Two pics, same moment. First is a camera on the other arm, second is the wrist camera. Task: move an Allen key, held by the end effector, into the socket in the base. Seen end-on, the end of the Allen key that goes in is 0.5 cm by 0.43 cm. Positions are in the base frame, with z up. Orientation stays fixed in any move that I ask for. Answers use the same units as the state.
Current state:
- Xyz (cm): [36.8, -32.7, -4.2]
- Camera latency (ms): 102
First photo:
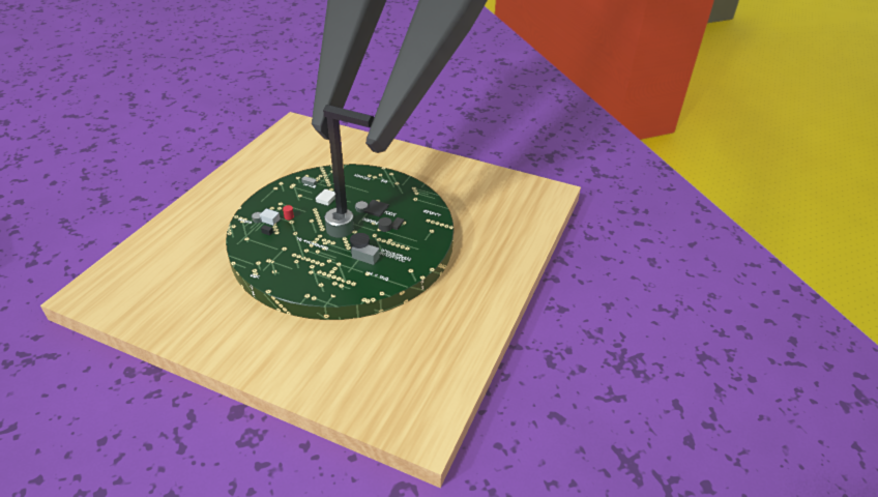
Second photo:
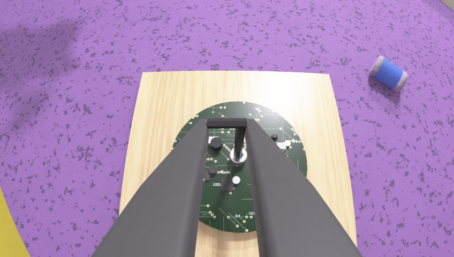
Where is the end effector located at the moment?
[36.8, -32.7, -4.2]

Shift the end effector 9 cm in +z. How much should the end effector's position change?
[0.0, 0.0, 9.0]
